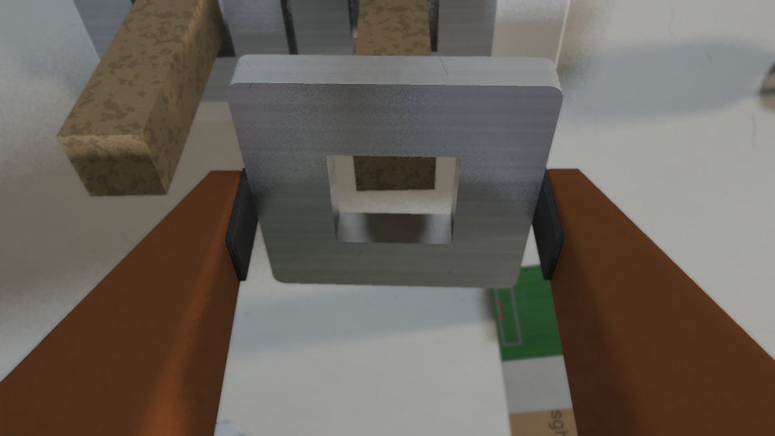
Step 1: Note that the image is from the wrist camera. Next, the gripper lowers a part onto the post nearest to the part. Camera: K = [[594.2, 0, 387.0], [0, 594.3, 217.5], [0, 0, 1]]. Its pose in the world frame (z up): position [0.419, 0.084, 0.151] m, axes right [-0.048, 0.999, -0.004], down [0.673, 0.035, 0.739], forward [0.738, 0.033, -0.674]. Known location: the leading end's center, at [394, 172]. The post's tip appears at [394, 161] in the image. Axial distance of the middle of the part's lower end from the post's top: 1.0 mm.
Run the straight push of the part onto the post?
Yes. It's lined up and straight, so guide it straight on.
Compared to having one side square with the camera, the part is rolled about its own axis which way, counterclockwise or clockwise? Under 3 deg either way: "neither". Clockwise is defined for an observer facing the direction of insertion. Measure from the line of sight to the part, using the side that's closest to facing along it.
neither
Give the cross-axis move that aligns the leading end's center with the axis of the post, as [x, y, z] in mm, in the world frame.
[-1.9, -0.1, 0.0]
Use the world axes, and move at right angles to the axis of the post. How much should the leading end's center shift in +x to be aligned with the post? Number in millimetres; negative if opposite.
-1.9
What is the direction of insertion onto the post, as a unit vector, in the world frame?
[0.00, 0.00, -1.00]
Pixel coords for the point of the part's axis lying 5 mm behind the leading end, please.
[394, 192]
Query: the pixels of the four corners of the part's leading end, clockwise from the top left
[233, 53], [558, 56], [511, 259], [280, 254]
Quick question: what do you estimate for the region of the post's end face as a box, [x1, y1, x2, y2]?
[350, 127, 437, 191]
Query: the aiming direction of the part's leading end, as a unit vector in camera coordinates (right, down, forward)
[0.04, -0.74, 0.67]
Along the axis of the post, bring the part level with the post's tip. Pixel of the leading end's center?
[394, 169]
